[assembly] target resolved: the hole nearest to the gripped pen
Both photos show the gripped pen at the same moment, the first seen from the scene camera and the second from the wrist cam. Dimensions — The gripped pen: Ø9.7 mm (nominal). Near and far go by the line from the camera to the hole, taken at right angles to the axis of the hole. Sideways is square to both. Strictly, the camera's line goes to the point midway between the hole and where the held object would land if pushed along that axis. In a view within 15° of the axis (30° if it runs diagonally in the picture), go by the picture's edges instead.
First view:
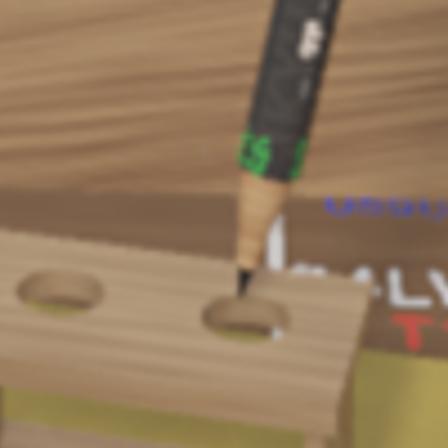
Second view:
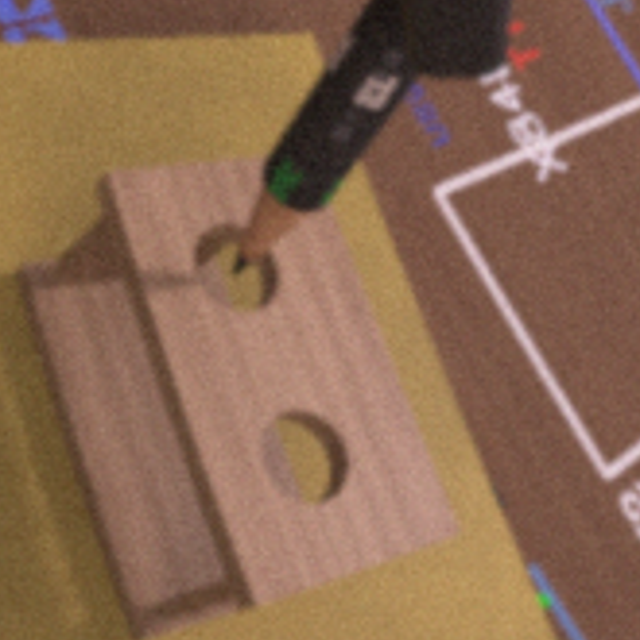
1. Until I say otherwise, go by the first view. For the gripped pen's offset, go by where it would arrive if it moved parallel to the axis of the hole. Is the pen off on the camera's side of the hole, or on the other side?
the other side
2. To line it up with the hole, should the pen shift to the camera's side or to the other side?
the camera's side
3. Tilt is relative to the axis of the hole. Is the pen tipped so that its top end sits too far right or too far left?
right
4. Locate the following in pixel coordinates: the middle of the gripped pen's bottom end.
(239,295)
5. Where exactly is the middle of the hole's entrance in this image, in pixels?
(246,318)
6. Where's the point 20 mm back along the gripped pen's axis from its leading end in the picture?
(265,182)
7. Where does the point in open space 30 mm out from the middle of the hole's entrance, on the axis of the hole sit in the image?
(248,145)
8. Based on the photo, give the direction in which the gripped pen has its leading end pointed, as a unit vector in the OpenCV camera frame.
[-0.12, 0.92, 0.37]
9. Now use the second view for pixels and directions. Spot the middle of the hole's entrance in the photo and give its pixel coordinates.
(236,267)
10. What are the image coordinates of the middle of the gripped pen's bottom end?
(234,272)
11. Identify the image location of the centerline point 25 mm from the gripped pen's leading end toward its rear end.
(303,171)
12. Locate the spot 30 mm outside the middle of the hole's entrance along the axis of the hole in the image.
(347,180)
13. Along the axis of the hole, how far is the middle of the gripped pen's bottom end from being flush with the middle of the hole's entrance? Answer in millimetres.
2.4 mm
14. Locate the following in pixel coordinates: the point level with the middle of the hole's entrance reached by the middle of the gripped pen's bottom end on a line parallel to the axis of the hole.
(227,278)
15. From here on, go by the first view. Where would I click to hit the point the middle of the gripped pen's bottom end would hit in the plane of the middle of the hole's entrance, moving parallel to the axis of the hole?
(239,309)
